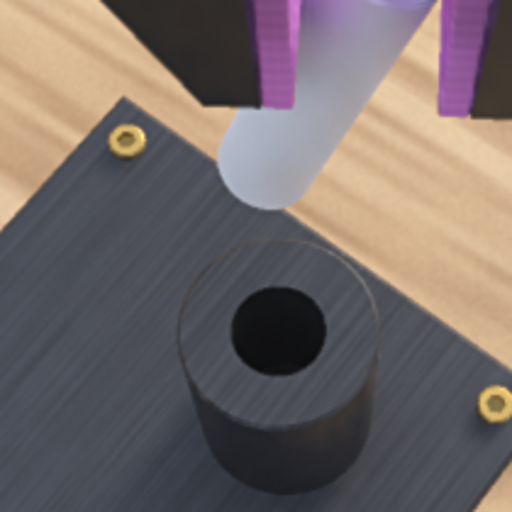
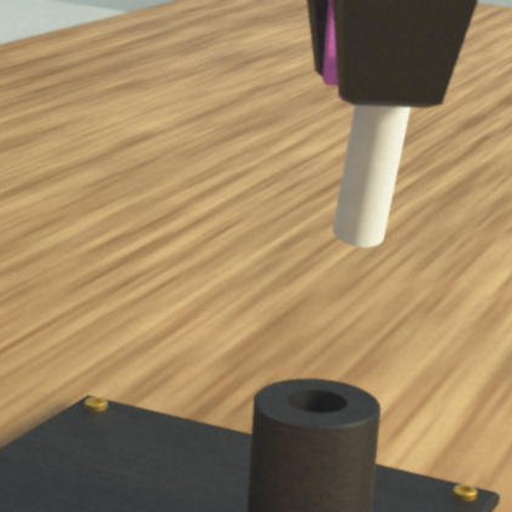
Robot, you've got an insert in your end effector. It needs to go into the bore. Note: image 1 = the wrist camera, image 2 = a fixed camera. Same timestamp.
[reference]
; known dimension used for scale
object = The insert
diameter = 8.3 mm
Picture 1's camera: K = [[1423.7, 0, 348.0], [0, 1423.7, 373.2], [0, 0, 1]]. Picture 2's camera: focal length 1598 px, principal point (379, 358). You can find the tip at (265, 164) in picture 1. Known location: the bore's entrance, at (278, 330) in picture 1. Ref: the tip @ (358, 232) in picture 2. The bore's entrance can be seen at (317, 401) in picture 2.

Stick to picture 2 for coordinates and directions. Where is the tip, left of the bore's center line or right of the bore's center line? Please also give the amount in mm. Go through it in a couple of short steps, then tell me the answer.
Tip at (358, 232), bore at (317, 401)
Gap along the axis ≈ 29.0 mm
Pushed straight in, it lands at (344, 400)
Its miss has a component of 26.8 px right
Scale that way ≈ 6.03 px/mm
Offset = 26.8 / 6.03 = 4.4 mm
So: 4.4 mm right

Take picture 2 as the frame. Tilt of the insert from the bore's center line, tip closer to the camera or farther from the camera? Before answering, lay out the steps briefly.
If it were straight, the insert would be seen about 74° from end-on
It's seen about 58° from end-on
Its tail end leans 74 - 58 = 16° closer to the camera, so its tip points farther from the camera
So: Farther

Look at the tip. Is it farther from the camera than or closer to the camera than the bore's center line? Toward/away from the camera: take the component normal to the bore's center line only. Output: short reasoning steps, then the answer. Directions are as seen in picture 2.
Picture 2: tip at (358, 232), bore at (317, 401)
Picture 1: tip at (265, 164), bore at (278, 330)
Let g be the gap along the axis, d the offset away from picture 2's camera, and s the offset to the right in picture 2
s ≈ 4.4 mm
In picture 2 it looks 27.4 mm out along the axis: 0.93 g + 0.38 d = 27.4
In picture 1 it looks 0.4 mm across the axis (right is positive): -0.92 d + 0.38 s = 0.4
Solving: g = 28.9 mm, d = 1.4 mm
So: Farther

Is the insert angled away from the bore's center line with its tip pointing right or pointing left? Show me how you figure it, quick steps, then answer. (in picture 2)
Tip at (358, 232)
20 mm back along its center line: (379, 123)
If it were straight, that would be at (368, 109)
The difference has a component of 11.5 px right
At about 6.49 px/mm, that's 11.5 / 6.49 = 1.8 mm
Its tail end leans asin(1.8 / 20) = 5° that way, so its tip points left
So: Left

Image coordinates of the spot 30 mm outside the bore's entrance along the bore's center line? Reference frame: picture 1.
(265, 209)

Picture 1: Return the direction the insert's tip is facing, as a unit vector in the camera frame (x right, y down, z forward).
[-0.31, 0.30, 0.90]

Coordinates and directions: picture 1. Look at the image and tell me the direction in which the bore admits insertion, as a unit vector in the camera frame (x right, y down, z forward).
[-0.01, 0.31, 0.95]

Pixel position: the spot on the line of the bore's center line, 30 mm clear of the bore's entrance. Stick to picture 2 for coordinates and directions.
(330, 226)

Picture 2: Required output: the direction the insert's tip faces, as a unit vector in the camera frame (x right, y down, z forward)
[-0.17, 0.78, 0.60]

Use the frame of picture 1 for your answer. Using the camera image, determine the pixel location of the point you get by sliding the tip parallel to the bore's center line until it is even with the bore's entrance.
(278, 288)

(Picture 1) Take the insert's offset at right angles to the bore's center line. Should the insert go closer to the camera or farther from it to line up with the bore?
Closer
